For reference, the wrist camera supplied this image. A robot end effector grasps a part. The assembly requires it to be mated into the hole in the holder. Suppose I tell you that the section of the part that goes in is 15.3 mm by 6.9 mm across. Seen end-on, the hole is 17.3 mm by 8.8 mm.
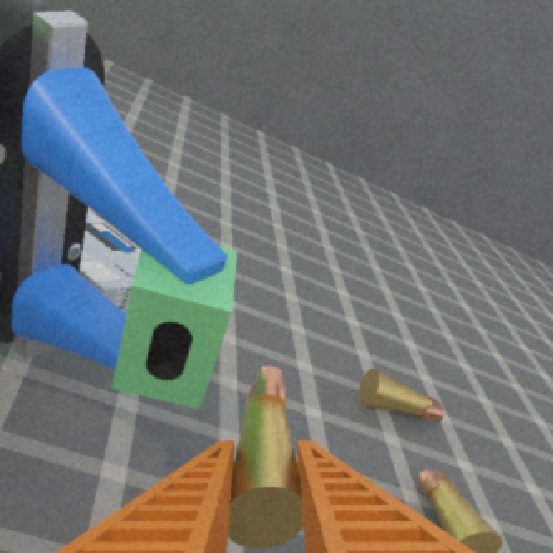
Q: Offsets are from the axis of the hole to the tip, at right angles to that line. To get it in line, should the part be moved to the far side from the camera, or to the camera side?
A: To the camera side, 7.9 mm.
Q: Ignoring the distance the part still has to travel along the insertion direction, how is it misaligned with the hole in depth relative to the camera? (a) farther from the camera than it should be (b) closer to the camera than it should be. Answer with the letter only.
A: a
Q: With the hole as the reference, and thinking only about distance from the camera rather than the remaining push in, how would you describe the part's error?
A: Further from the camera than the target
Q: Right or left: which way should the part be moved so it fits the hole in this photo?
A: left
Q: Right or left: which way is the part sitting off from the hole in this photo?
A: right
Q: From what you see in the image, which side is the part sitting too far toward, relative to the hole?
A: The right
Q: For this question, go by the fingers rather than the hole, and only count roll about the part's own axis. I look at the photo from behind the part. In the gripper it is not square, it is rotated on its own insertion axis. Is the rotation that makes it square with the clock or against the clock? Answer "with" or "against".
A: against
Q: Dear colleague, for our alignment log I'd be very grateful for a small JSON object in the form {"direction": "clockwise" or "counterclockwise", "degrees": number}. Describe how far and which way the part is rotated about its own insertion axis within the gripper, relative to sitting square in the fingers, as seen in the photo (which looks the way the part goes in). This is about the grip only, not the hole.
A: {"direction": "clockwise", "degrees": 17}
